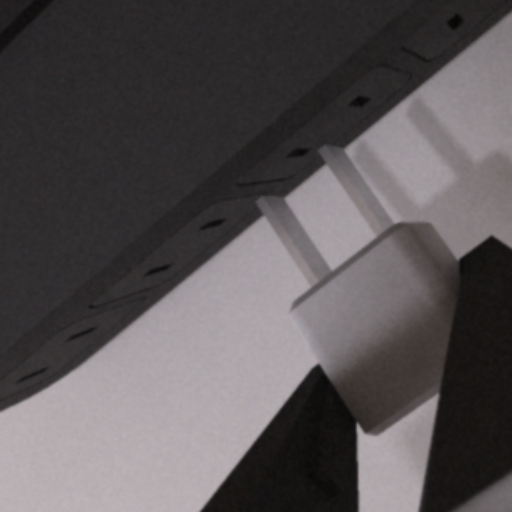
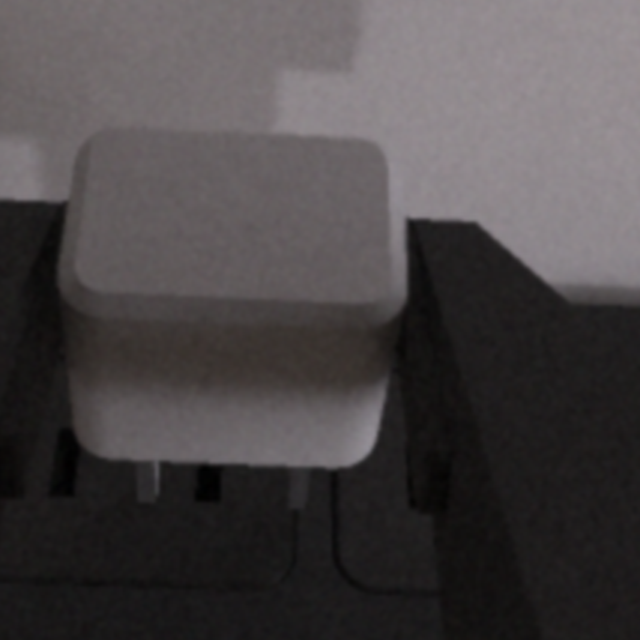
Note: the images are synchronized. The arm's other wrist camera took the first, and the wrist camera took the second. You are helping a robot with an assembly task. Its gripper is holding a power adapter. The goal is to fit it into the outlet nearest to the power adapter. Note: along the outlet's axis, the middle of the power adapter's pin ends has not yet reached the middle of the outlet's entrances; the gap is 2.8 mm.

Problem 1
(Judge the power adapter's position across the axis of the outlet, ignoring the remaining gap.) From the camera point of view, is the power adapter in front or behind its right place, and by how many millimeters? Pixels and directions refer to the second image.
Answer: In front, 2.7 mm

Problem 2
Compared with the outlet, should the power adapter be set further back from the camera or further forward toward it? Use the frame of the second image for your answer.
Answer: Further back

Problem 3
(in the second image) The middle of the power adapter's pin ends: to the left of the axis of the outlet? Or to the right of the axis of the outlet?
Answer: right

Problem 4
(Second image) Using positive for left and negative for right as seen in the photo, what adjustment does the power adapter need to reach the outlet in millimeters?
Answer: +7.5 mm

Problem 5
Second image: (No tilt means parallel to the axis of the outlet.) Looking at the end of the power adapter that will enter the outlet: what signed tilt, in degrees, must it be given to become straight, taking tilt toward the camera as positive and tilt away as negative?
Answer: 7°

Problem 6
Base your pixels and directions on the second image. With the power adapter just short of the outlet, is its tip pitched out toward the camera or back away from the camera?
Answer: Back away from the camera
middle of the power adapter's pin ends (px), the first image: (298, 172)
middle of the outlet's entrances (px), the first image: (329, 127)
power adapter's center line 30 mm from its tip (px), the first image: (407, 335)
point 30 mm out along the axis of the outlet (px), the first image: (446, 282)
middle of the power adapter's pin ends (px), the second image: (223, 471)
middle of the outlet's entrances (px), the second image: (137, 464)
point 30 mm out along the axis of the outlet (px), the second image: (132, 239)
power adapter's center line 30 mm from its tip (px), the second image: (233, 284)
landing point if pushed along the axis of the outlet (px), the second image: (222, 489)
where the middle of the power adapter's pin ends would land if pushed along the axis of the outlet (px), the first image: (287, 158)

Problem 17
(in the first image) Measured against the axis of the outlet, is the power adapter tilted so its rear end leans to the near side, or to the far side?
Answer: near side
